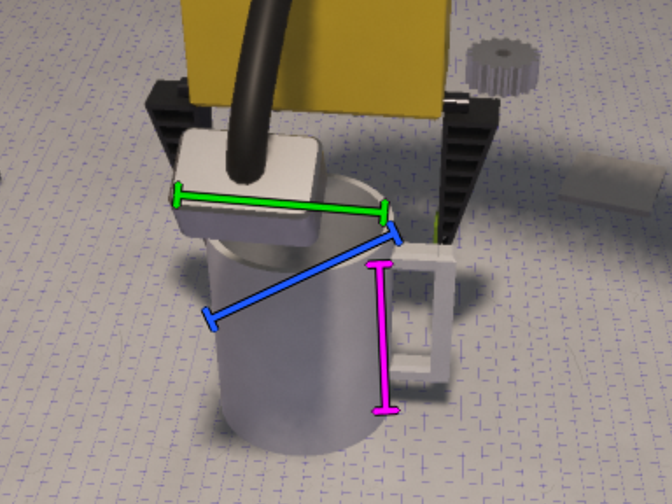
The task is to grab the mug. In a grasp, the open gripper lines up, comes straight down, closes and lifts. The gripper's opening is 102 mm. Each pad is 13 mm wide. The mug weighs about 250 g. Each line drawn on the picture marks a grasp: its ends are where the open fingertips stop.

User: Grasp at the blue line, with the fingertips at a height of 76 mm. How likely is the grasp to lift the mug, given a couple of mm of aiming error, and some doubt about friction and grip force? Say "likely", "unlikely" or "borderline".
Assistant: likely
